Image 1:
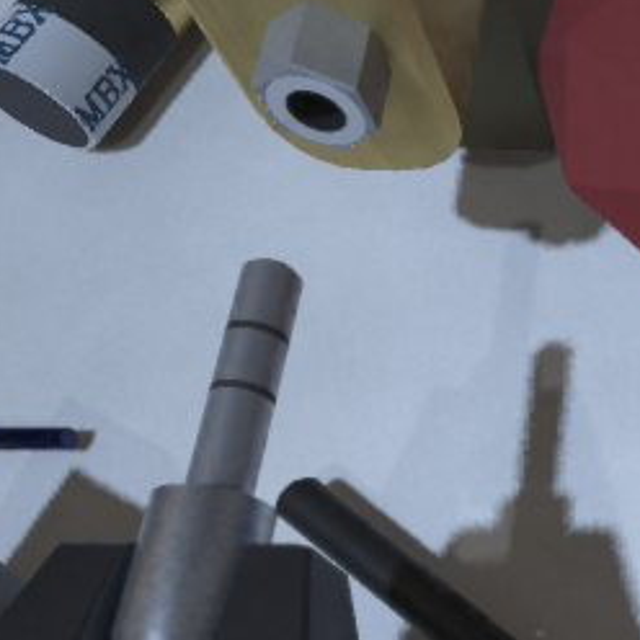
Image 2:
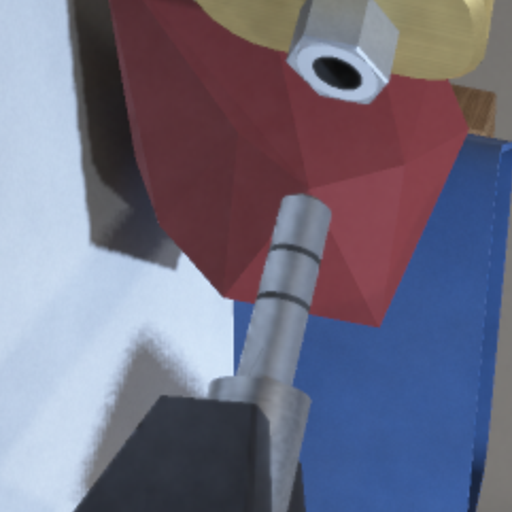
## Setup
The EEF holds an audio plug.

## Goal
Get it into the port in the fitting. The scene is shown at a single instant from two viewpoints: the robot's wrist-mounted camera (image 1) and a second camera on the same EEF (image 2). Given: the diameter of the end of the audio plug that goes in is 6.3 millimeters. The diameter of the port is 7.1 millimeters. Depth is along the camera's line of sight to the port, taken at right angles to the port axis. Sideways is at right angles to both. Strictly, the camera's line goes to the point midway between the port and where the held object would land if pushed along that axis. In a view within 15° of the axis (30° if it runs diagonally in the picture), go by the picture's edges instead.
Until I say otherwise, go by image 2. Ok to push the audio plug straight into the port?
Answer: Yes. It's lined up and straight, so push it straight in.
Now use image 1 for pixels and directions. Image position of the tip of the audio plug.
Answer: (274, 269)
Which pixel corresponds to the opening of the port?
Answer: (316, 111)
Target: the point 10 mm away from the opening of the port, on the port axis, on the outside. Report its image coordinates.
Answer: (300, 174)
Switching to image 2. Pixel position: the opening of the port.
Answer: (337, 73)
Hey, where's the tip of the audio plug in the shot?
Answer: (308, 203)
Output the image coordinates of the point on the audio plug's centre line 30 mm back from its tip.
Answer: (261, 393)
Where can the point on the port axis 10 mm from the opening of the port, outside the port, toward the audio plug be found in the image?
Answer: (325, 124)
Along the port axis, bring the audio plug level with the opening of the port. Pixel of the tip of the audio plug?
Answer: (339, 73)
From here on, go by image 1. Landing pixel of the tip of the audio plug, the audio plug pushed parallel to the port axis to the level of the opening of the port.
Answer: (314, 109)
